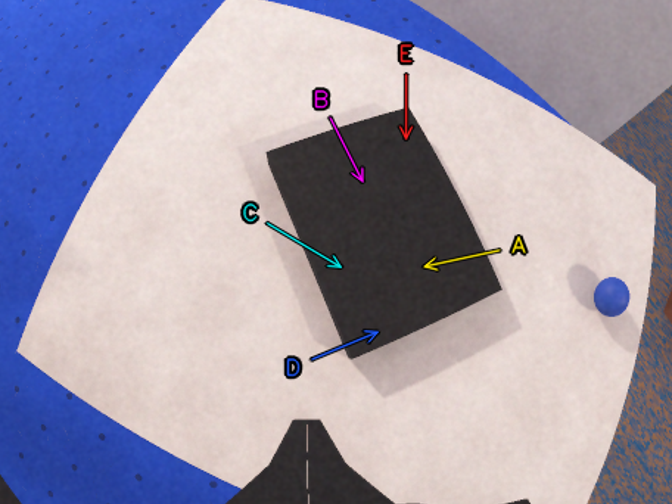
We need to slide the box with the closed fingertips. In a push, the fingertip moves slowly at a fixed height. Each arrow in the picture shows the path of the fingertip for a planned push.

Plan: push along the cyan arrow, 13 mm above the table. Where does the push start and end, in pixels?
From (267, 223) to (340, 266)

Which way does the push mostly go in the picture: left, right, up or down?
right

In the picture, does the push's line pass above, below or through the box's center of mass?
Below it

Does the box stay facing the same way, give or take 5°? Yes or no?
No
